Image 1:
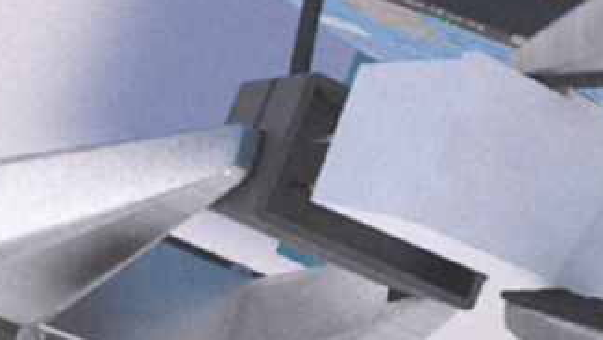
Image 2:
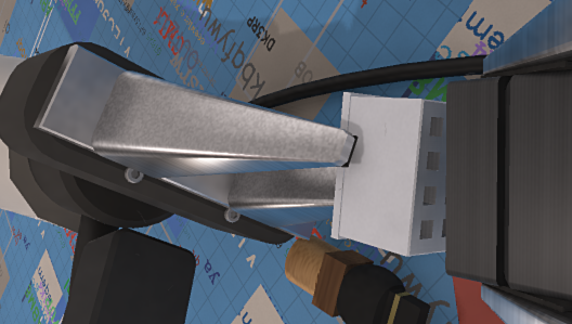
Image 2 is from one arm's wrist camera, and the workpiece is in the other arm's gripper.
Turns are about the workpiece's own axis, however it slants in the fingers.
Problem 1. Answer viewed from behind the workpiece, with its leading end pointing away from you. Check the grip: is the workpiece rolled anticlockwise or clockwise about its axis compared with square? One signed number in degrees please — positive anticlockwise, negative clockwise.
-21.1
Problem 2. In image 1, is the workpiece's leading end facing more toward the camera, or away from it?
away
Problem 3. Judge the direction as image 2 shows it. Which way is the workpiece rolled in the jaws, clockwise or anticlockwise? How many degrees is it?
anticlockwise, 21.1°
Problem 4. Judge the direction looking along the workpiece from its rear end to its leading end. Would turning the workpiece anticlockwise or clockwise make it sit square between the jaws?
anticlockwise
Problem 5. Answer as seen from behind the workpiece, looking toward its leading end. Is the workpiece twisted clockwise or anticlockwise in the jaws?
clockwise
